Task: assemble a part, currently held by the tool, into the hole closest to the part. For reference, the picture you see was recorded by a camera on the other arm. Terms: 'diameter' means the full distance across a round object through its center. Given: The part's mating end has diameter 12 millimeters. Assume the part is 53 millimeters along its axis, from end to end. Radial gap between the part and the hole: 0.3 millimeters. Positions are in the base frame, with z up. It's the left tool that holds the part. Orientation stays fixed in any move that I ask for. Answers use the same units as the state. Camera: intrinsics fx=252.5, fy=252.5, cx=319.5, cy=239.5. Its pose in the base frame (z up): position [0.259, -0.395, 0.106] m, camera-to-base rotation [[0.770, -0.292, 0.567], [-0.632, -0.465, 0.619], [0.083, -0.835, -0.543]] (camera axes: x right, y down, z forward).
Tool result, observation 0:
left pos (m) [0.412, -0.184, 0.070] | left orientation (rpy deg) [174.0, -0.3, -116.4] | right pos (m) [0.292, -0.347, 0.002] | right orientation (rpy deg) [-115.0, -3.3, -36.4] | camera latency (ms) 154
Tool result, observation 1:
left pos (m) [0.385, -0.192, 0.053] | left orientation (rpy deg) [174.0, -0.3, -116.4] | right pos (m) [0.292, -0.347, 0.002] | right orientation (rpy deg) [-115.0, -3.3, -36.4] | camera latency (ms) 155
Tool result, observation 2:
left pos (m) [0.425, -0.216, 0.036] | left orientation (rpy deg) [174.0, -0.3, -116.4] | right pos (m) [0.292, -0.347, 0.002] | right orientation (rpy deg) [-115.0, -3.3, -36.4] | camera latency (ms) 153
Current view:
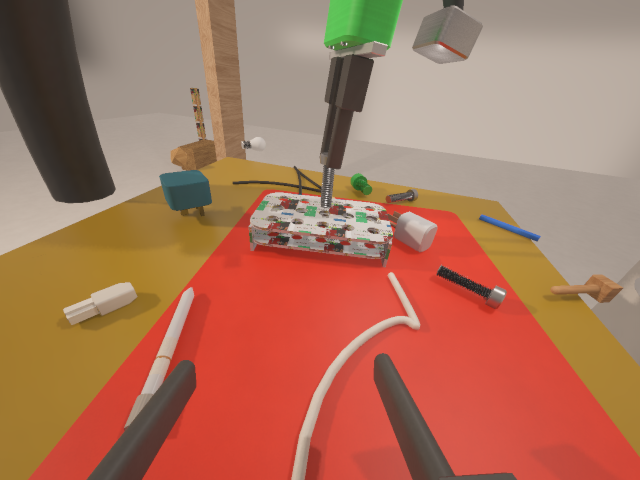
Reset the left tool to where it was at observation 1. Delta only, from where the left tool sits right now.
[-0.040, 0.024, 0.017]

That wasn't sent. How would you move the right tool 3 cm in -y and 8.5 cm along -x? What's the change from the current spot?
[-0.085, -0.030, 0.000]
